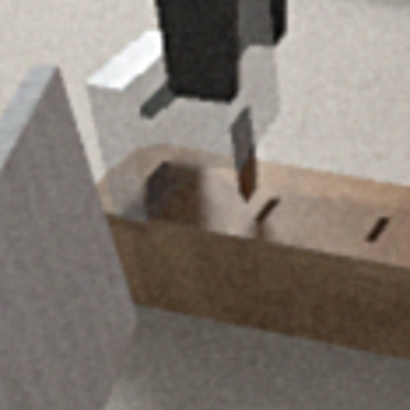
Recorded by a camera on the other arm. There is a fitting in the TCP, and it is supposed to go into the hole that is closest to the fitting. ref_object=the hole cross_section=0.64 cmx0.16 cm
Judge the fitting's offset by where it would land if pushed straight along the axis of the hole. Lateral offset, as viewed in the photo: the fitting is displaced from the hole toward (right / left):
Left
